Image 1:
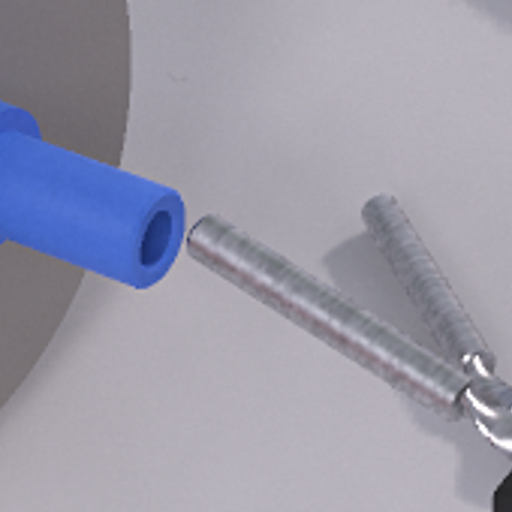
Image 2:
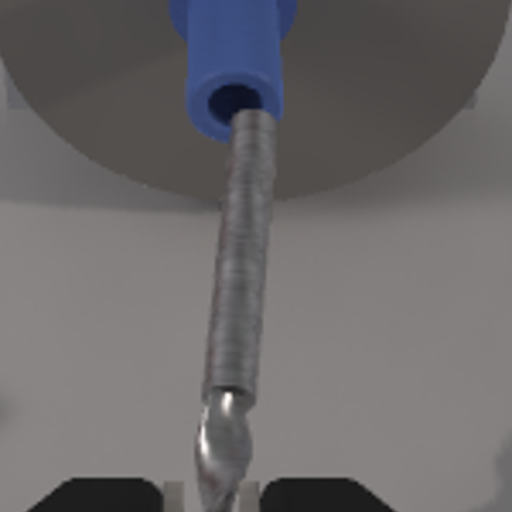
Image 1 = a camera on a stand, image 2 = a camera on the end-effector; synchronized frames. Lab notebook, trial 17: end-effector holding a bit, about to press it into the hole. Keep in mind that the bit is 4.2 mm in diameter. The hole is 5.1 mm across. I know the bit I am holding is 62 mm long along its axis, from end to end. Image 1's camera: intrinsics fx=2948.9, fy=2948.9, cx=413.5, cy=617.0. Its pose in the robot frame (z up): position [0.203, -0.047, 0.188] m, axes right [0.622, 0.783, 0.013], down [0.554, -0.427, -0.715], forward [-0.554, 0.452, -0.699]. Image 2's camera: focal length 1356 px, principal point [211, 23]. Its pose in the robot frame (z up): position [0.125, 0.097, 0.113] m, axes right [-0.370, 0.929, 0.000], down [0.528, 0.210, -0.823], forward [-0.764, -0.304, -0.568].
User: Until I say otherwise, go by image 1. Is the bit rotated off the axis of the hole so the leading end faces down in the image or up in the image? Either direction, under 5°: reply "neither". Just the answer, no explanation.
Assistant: Up

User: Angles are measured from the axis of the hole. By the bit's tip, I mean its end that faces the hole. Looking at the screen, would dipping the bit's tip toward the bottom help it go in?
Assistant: Yes

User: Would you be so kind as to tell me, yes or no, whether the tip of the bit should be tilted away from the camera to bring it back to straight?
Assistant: Yes

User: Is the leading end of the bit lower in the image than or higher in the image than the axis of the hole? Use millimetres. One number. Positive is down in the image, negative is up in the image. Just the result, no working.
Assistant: -1.8

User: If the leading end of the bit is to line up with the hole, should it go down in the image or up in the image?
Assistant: Down

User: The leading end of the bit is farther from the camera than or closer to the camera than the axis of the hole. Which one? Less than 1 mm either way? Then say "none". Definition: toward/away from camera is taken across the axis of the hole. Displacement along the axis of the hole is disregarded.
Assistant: none
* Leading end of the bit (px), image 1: [198, 232]
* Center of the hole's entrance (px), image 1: [159, 240]
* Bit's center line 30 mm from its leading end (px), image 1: [484, 415]
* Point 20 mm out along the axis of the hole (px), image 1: [362, 316]
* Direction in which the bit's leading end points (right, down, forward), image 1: [-0.80, -0.53, 0.27]
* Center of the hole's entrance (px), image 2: [235, 108]
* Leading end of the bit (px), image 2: [254, 121]
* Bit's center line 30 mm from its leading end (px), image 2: [226, 428]
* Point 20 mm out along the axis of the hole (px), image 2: [238, 264]
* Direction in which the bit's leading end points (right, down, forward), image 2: [0.09, -0.70, 0.70]
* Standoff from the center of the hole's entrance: 2.9 mm
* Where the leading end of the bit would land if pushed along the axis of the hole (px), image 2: [253, 101]
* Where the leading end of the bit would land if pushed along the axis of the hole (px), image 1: [169, 222]

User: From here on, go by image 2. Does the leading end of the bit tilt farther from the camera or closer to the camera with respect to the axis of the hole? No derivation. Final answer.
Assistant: Closer

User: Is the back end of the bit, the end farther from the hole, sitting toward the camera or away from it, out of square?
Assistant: Away from it
